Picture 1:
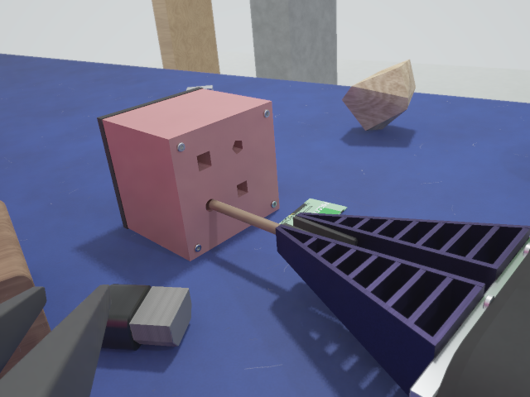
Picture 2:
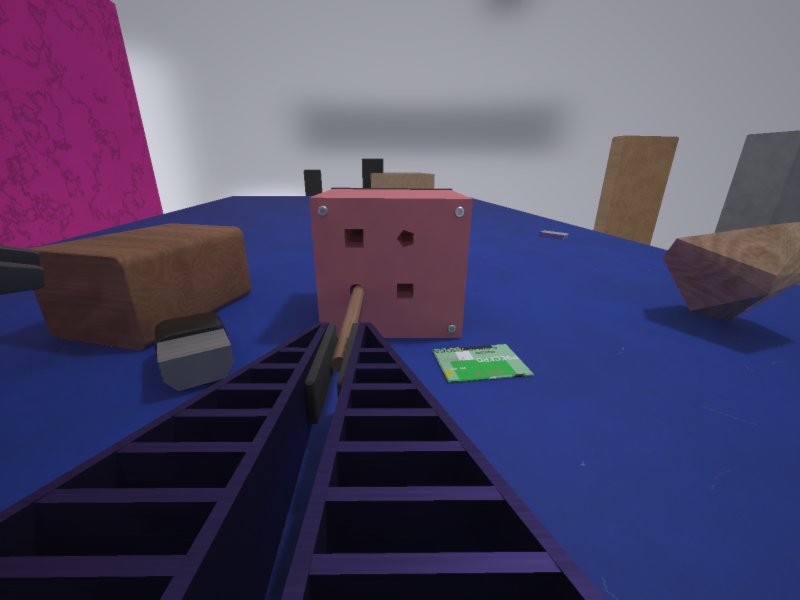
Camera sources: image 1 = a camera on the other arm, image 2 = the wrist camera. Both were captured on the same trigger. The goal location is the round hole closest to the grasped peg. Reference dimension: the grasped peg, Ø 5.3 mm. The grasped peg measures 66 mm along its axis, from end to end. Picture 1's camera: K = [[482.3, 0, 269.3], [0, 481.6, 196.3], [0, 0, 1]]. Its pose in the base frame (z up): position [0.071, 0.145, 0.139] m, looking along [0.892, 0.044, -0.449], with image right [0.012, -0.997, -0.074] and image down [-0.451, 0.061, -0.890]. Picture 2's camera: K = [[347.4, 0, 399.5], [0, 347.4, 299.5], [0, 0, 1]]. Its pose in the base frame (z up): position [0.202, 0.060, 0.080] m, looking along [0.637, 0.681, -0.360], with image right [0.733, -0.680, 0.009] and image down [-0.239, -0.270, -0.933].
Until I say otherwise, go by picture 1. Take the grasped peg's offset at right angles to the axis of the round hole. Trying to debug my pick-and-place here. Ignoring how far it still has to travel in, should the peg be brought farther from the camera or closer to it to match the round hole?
Closer

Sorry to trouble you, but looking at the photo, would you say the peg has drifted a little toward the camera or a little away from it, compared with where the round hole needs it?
away

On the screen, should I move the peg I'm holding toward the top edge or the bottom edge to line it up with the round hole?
bottom

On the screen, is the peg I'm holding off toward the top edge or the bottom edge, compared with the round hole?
top
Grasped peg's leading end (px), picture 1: (212, 204)
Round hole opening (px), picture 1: (210, 205)
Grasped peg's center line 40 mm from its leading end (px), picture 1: (269, 226)
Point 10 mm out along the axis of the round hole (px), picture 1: (223, 210)
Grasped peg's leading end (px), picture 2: (358, 290)
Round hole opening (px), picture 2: (356, 290)
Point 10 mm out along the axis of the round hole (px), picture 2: (353, 298)
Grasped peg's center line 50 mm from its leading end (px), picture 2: (345, 340)
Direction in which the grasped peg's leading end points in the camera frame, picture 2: [-0.02, -0.35, 0.93]
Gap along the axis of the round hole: 0.2 mm
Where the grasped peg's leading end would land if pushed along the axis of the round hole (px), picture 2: (358, 290)
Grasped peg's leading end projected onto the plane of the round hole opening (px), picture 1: (212, 204)

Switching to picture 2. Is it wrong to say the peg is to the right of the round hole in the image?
No

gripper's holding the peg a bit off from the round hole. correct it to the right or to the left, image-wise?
to the left

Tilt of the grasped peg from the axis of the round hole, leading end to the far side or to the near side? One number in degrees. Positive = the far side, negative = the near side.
0
